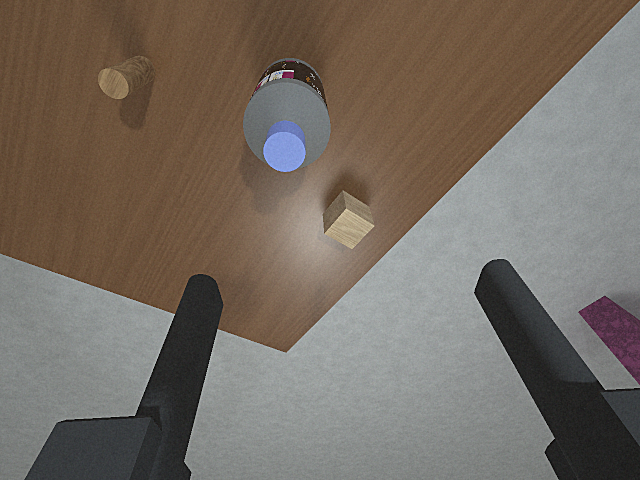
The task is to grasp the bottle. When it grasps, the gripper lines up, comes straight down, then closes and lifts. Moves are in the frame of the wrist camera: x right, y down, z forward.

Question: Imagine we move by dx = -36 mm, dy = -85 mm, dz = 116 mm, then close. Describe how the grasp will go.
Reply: It's held firmly, and lifts cleanly.
